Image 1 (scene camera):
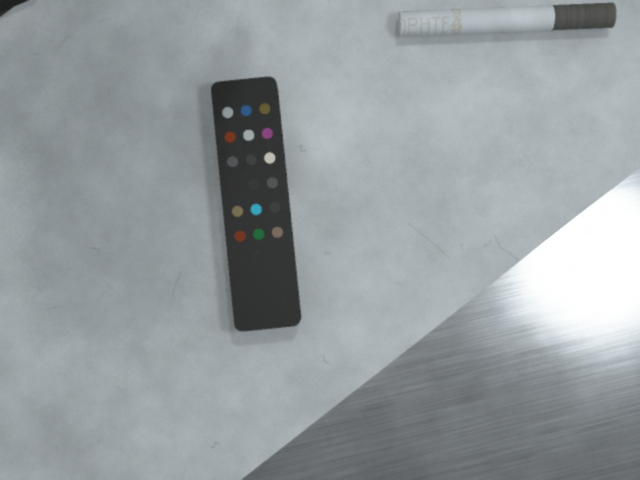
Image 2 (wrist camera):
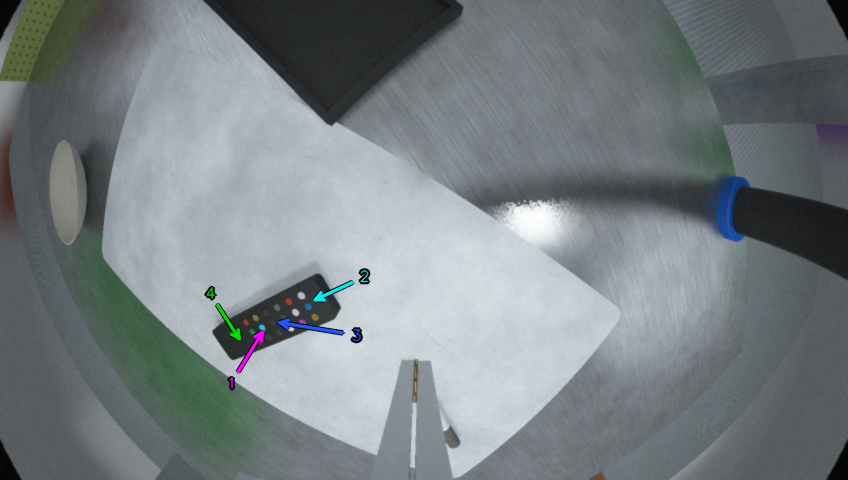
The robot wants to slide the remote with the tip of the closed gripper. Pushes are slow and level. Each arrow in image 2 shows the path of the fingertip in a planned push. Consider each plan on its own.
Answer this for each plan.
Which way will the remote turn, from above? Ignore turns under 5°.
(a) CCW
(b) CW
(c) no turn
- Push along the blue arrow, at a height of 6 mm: a
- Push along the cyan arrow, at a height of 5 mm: c
